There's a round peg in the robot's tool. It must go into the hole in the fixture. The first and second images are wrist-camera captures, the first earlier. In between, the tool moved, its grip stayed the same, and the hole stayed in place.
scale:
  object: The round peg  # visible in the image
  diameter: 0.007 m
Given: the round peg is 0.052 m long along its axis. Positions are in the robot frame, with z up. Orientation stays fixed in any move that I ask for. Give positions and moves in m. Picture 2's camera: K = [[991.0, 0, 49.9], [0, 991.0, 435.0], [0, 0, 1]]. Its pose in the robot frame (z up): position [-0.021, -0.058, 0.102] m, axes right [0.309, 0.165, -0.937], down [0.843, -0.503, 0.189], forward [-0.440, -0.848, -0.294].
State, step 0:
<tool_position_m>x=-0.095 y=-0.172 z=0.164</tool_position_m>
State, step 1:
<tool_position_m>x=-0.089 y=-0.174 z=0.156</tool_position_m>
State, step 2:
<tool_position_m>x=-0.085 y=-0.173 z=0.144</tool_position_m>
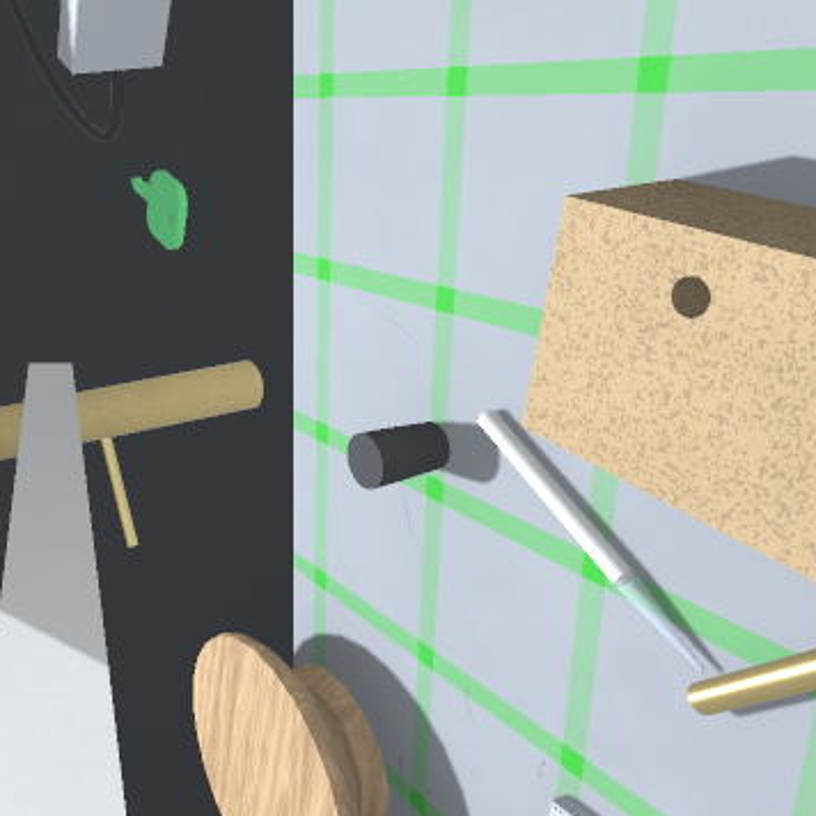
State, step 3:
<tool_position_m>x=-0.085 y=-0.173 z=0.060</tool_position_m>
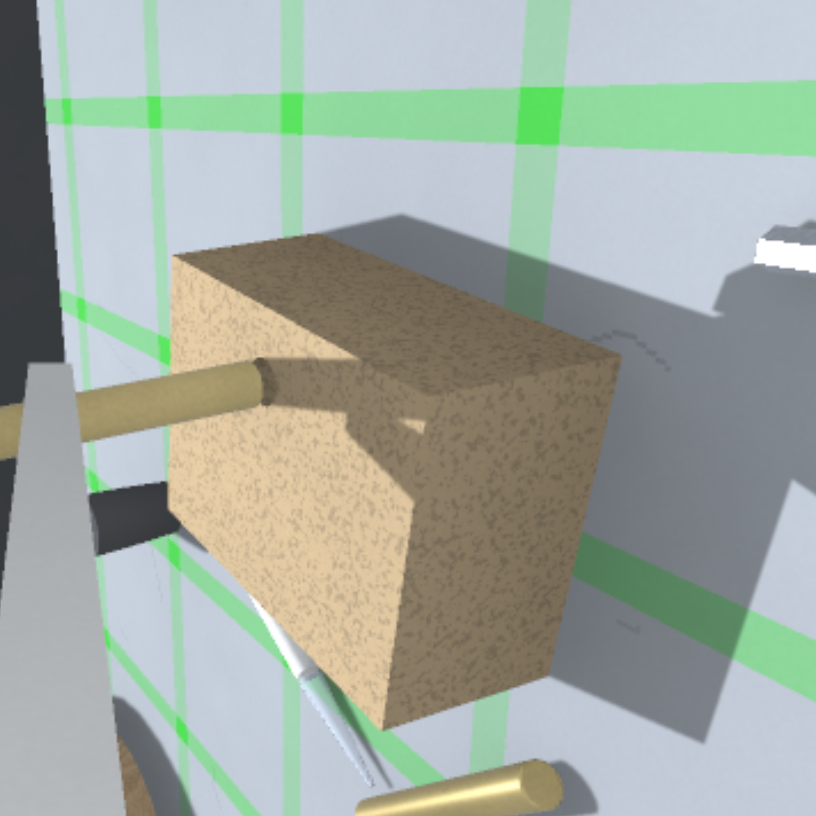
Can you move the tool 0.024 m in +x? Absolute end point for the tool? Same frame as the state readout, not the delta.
x=-0.061 y=-0.173 z=0.060

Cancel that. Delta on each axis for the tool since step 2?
x=0.000 y=0.000 z=-0.084
